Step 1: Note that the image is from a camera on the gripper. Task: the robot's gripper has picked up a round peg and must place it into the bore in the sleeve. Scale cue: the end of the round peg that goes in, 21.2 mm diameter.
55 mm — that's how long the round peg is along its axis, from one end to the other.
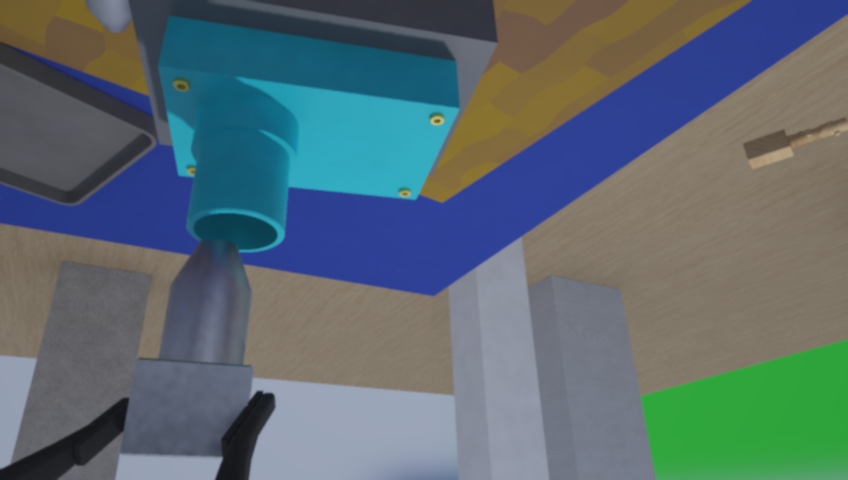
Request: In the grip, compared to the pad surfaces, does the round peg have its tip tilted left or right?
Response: right

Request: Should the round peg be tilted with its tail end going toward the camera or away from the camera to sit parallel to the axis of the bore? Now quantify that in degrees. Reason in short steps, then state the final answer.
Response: If it were straight, the round peg would be seen about 65° from end-on
It's seen about 77° from end-on
Its tail end leans 77 - 65 = 12° away from the camera, so its tip points toward the camera
So: toward, 12 deg

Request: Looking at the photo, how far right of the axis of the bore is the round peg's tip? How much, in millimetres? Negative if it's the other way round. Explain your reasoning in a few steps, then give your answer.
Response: Tip at (219, 244), bore at (236, 232)
Gap along the axis ≈ 2.5 mm
Pushed straight in, it lands at (220, 235)
Its miss has a component of 15.6 px left
Scale that way ≈ 3.79 px/mm
Offset = 15.6 / 3.79 = 4.1 mm
So: -4.1

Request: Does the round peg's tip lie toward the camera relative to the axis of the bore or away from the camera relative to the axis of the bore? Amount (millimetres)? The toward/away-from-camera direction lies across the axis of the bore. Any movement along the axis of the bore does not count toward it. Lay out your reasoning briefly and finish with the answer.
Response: Tip at (219, 244), bore at (236, 232)
Gap along the axis ≈ 2.5 mm
Pushed straight in, it lands at (220, 235)
Its miss has a component of 5.1 px away from the camera
Scale that way ≈ 1.59 px/mm
Offset = 5.1 / 1.59 = 3.2 mm
So: away, 3.2 mm

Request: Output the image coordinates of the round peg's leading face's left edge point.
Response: (200, 241)

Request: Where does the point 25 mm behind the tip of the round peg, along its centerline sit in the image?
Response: (205, 334)

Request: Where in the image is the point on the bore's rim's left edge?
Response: (193, 227)

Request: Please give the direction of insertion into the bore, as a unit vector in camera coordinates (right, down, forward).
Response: [-0.03, -0.90, 0.44]

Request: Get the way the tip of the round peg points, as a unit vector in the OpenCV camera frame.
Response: [0.06, -0.96, 0.26]

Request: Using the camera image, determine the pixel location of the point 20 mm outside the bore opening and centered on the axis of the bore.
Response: (228, 300)

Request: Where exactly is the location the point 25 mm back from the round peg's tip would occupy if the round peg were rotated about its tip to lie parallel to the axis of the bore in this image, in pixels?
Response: (207, 330)
